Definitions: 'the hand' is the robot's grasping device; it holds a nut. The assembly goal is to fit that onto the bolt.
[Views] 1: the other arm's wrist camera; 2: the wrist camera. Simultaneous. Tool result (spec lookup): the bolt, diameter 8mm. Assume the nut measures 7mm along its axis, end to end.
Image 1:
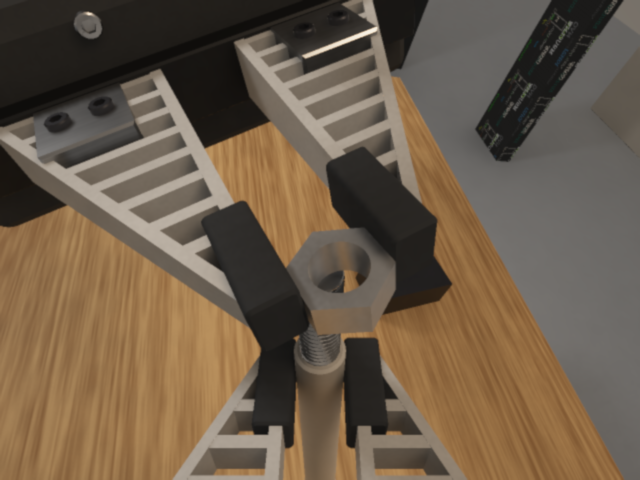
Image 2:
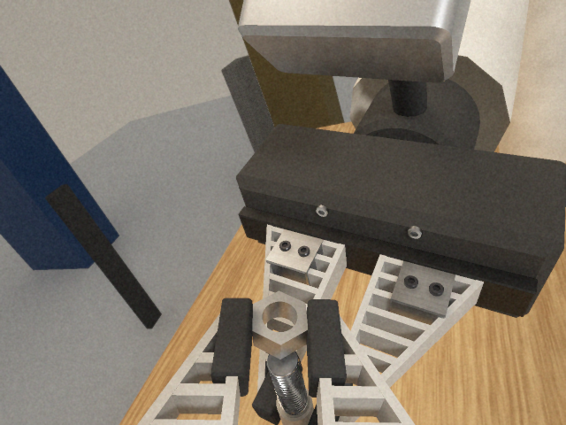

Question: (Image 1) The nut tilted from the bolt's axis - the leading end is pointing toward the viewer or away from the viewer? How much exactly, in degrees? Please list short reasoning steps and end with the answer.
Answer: If it were straight, the nut would be seen about 37° from end-on
It's seen about 33° from end-on
Its tail end leans 37 - 33 = 4° toward the viewer, so its leading end points away from the viewer
Final answer: 4° away
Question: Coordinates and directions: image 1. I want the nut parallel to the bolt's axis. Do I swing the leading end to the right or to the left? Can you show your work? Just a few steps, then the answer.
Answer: Leading end at (343, 293)
10 mm back along its center line: (336, 251)
If it were straight, that would be at (346, 246)
The difference has a component of 10.3 px to the left
At about 7.89 px/mm, that's 10.3 / 7.89 = 1.3 mm
Its tail end leans asin(1.3 / 10) = 7° that way, so its leading end points to the right
Final answer: left
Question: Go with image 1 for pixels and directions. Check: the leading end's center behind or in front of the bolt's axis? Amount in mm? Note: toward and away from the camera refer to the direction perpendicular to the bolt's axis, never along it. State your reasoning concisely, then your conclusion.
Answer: Image 1: leading end at (343, 293), bolt at (319, 272)
Image 2: leading end at (279, 331), bolt at (282, 360)
Let g be the gap along the axis, d the offset away from image 1's camera, and s the offset to the right in image 1
s ≈ 3.7 mm
In image 1 it looks -3.1 mm out along the axis: 0.64 g + 0.77 d - 0.03 s = -3.1
In image 2 it looks 6.5 mm out along the axis: 0.48 g - 0.63 d + 0.62 s = 6.5
Solving: g = 1.8 mm, d = -5.3 mm
Final answer: 5.3 mm in front
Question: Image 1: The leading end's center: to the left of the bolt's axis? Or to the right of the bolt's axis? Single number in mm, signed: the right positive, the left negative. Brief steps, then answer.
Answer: Leading end at (343, 293), bolt at (319, 272)
Gap along the axis ≈ 1.7 mm
Pushed straight on, it lands at (343, 301)
Its miss has a component of 24.4 px to the right
Scale that way ≈ 6.61 px/mm
Offset = 24.4 / 6.61 = 3.7 mm
Final answer: 3.7
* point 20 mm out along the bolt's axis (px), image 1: (319, 167)
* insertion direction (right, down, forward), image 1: [0.00, 0.69, 0.72]
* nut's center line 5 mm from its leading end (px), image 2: (279, 320)
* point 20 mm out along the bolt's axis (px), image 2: (269, 312)
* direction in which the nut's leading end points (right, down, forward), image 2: [-0.02, 0.75, 0.66]
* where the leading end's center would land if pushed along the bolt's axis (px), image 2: (280, 335)
